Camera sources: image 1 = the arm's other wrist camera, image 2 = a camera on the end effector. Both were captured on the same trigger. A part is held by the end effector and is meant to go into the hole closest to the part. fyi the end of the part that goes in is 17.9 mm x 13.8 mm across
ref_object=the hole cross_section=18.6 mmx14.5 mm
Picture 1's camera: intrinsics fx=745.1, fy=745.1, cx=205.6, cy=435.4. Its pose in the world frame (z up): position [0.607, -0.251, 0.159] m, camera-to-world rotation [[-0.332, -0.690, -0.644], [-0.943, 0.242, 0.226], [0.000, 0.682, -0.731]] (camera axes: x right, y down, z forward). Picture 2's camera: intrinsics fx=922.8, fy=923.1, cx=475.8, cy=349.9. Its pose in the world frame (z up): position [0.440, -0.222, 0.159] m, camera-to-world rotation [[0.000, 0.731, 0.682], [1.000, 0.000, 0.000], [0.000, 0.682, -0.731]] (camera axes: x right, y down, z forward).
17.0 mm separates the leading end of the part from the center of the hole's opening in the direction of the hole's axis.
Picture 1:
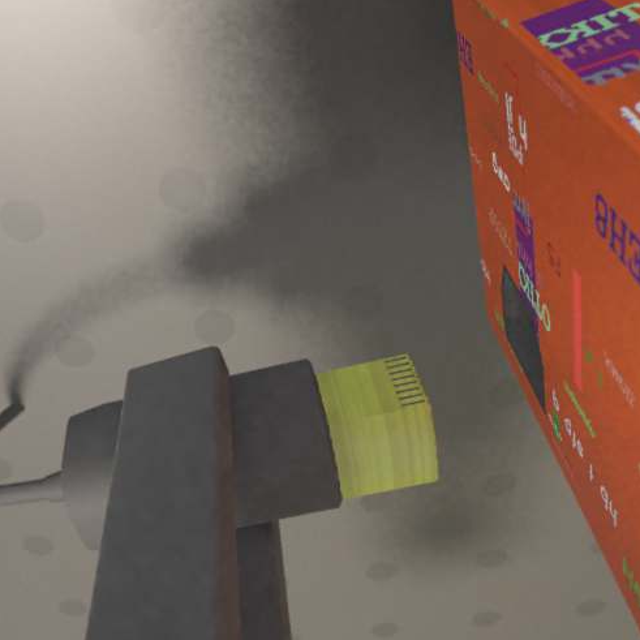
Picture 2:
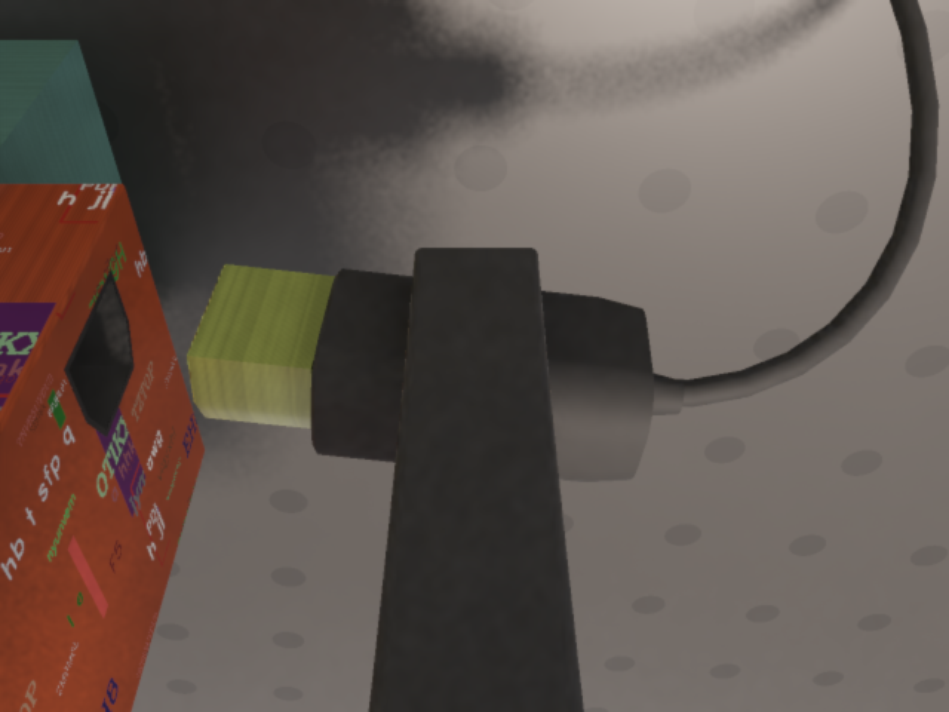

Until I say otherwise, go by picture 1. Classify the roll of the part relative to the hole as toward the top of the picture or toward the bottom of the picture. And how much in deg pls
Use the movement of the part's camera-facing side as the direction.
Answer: 0.0 degrees
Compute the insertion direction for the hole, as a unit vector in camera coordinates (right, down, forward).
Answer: [0.94, -0.24, -0.23]
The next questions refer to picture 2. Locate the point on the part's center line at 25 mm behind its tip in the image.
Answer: (400, 367)
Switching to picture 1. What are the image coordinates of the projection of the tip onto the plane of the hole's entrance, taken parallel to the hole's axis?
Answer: (533, 383)
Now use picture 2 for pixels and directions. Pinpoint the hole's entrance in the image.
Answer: (105, 360)
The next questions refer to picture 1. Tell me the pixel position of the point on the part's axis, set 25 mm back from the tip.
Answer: (266, 443)
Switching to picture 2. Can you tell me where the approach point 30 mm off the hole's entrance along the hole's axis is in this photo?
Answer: (320, 360)
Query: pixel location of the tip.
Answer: (210, 346)
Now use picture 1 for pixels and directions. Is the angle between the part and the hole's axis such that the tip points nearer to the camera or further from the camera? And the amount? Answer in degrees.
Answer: 6.0 degrees further
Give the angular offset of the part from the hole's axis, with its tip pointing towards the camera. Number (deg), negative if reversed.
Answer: -6.0
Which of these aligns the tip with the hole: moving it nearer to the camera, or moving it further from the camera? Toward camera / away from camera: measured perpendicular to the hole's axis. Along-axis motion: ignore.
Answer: Nearer
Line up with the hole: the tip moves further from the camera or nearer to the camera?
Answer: Nearer
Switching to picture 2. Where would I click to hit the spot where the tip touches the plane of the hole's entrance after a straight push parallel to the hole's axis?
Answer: (81, 346)
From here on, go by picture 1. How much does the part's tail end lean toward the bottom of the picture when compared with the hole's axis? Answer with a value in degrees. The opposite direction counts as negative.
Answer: -2.3
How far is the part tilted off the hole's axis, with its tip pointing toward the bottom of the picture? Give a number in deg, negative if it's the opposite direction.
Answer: 2.3
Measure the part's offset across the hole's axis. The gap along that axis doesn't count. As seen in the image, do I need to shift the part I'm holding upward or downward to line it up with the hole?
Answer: upward
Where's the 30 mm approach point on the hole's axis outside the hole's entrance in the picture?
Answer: (327, 383)
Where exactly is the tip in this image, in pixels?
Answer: (421, 410)
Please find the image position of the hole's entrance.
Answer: (521, 332)
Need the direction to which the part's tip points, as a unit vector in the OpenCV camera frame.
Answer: [0.97, -0.21, -0.12]
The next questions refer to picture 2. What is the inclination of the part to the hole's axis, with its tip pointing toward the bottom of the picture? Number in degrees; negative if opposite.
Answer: -6.2
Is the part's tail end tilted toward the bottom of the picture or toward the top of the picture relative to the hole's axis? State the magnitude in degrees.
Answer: 6.2 degrees down
